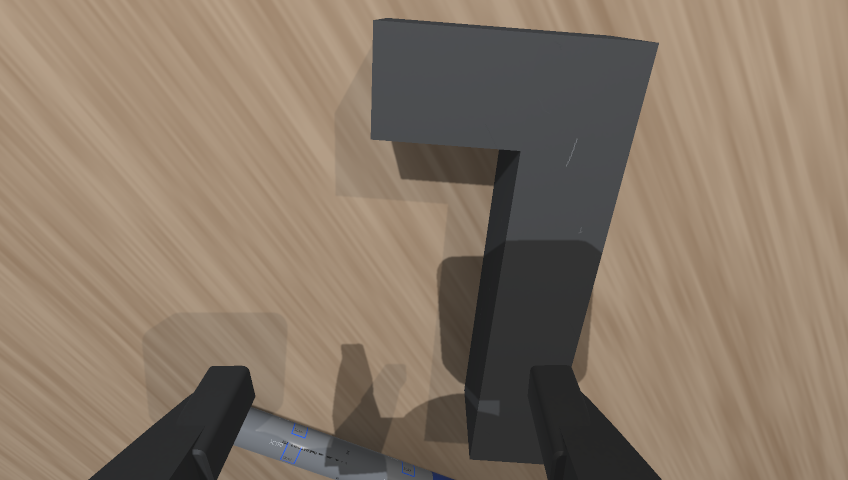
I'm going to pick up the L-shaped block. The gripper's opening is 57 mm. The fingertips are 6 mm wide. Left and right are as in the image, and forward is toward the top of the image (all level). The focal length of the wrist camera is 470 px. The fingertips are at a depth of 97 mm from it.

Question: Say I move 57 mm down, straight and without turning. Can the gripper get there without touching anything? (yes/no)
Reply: no

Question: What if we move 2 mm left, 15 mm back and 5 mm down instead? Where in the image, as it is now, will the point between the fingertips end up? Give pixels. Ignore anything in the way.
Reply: (385, 415)

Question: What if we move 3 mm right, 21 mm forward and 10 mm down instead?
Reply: (404, 267)
